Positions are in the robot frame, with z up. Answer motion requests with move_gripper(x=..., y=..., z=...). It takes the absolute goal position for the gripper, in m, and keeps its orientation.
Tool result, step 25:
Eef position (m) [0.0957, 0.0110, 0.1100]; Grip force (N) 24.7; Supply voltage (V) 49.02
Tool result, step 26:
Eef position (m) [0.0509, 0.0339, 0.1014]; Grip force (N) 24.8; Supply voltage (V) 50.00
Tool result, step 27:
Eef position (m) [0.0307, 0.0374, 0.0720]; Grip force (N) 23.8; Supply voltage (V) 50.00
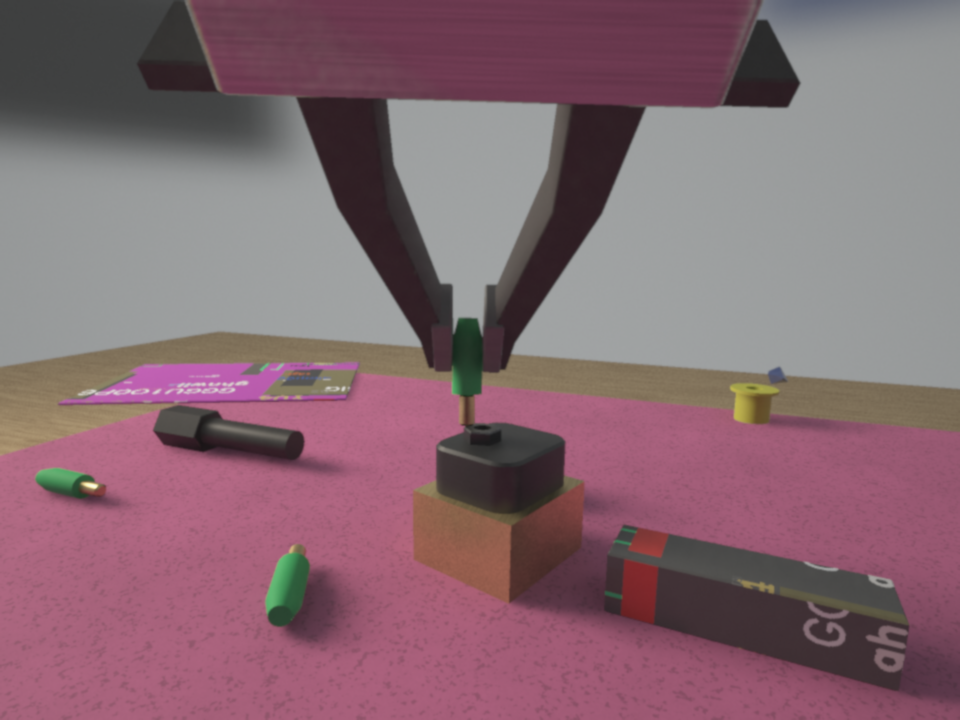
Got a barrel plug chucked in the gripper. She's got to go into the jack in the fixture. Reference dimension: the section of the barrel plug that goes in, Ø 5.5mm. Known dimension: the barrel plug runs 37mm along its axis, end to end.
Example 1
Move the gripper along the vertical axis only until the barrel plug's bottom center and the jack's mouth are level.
move_gripper(x=0.0307, y=0.0374, z=0.0716)
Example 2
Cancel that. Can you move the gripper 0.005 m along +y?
move_gripper(x=0.0307, y=0.0424, z=0.0720)
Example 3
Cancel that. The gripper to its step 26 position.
move_gripper(x=0.0509, y=0.0339, z=0.1014)
